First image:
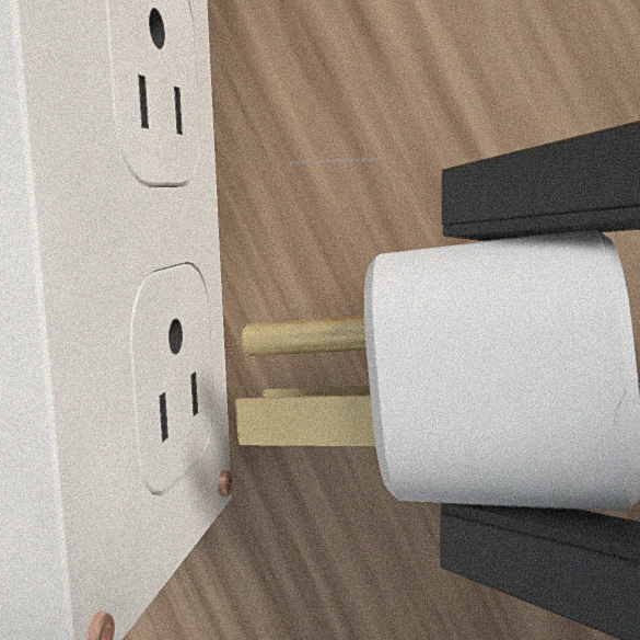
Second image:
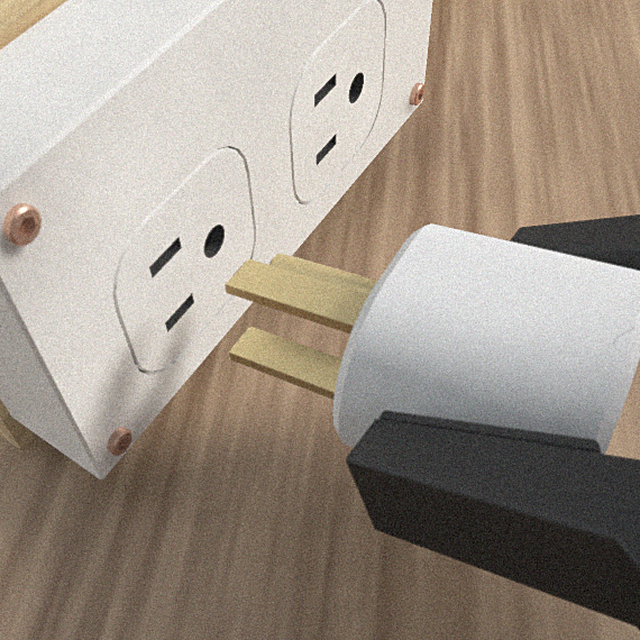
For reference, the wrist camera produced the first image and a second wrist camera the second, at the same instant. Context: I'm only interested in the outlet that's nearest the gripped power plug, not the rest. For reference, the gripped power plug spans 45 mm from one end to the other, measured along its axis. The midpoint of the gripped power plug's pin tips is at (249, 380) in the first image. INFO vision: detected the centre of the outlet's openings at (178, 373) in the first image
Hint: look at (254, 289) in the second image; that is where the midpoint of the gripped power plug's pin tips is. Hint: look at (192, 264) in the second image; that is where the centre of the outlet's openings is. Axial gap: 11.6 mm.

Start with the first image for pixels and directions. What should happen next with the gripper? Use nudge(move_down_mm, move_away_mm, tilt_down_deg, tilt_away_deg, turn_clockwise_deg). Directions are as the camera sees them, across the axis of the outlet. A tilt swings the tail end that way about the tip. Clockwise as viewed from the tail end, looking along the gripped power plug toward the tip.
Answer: nudge(-0.5, 0.6, 5, 2, -9)
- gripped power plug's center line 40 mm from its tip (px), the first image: (570, 367)
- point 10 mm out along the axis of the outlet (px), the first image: (239, 376)
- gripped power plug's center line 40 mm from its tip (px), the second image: (565, 388)
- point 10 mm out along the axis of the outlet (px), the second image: (246, 287)
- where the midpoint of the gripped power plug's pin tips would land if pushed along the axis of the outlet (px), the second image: (190, 262)
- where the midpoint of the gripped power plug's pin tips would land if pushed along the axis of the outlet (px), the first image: (176, 376)
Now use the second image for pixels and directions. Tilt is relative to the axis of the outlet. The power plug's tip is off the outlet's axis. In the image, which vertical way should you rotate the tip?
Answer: Up
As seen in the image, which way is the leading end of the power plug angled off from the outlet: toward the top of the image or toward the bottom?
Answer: bottom
